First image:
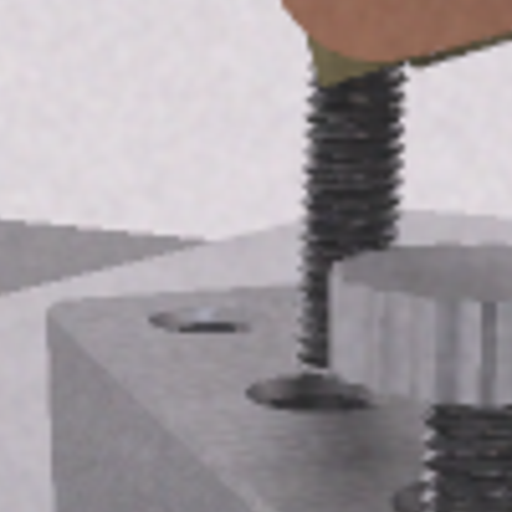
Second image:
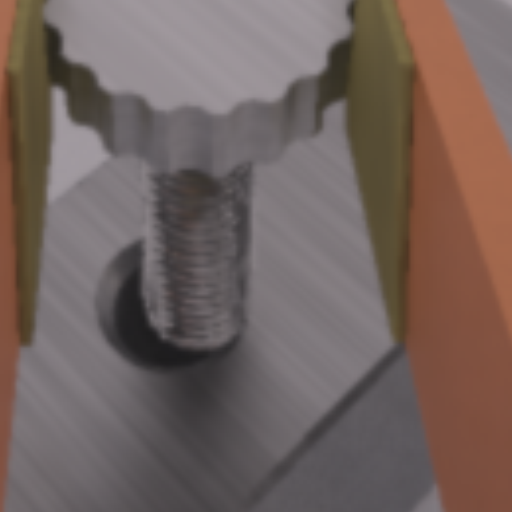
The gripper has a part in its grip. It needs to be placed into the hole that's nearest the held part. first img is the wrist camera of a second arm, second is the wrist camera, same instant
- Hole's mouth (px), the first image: (319, 392)
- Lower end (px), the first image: (342, 366)
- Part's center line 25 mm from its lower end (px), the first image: (356, 107)
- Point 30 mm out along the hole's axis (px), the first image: (320, 76)
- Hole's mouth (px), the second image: (172, 300)
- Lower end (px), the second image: (197, 300)
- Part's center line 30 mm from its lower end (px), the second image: (198, 92)
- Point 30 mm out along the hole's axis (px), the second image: (169, 82)
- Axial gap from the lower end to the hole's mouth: 0.0022 m
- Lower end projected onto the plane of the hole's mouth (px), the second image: (197, 314)
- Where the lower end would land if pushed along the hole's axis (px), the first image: (342, 388)

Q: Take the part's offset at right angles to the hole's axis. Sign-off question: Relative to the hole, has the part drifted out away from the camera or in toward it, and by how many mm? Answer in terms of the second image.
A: In toward the camera, 1.4 mm

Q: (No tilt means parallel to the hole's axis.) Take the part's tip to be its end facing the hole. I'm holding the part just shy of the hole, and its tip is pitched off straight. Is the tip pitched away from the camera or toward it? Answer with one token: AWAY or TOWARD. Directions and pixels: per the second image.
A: AWAY

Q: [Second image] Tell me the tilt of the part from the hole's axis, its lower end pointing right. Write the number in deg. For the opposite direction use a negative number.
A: 0

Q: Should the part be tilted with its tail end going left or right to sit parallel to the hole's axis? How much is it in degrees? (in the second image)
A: 0°

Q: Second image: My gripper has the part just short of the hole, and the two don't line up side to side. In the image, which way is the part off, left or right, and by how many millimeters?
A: Right, 2.4 mm

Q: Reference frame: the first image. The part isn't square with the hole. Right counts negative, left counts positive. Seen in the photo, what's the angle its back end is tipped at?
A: -3°
